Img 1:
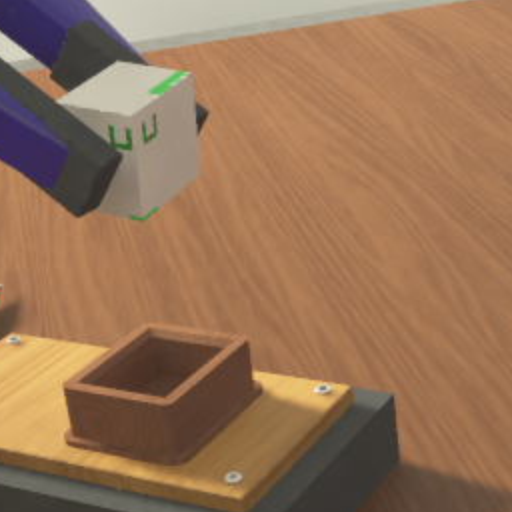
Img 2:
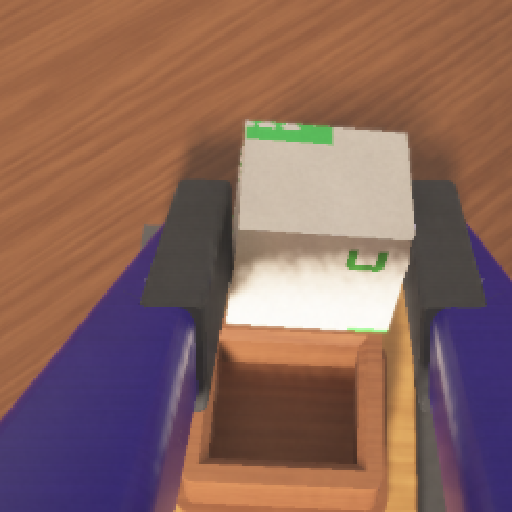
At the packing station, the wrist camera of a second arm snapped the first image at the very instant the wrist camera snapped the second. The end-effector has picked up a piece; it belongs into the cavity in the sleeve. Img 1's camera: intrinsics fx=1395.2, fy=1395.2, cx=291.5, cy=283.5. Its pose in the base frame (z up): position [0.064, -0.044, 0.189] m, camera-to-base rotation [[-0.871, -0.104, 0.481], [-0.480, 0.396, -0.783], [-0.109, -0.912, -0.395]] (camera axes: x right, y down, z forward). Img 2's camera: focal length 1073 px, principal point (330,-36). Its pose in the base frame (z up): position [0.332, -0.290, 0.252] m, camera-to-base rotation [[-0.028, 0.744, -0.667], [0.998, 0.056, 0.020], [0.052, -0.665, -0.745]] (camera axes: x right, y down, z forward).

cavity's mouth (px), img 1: (156,360)
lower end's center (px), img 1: (135,190)
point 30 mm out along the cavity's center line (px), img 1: (138,248)
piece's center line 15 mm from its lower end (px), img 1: (129,130)
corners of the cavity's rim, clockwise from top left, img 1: (85,380), (151,331), (225,342), (163,393)
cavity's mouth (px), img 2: (286,396)
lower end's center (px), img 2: (307,272)
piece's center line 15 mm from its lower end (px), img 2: (318,219)
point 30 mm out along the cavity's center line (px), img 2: (290,333)
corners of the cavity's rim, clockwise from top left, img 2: (219,336), (359,343), (358,461), (207,454)
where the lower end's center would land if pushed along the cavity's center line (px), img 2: (298,377)
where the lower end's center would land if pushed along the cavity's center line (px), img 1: (164,367)

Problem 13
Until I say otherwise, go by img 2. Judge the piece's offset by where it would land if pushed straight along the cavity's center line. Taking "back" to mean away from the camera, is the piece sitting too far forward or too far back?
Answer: too far back

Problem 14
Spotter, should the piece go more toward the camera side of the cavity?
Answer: Yes

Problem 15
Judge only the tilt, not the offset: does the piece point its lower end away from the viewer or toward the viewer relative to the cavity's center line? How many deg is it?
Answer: toward, 6.9°

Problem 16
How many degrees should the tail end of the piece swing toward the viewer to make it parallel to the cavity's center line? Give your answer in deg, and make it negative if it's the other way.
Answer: 6.9

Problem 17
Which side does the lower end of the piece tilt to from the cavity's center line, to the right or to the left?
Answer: left

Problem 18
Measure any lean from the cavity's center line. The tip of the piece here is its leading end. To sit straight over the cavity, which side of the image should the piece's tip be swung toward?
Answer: Right

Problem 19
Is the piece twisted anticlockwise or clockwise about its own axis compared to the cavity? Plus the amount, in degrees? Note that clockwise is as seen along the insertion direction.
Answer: anticlockwise, 1.7°

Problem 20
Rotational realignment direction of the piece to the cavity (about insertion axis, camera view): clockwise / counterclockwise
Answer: clockwise
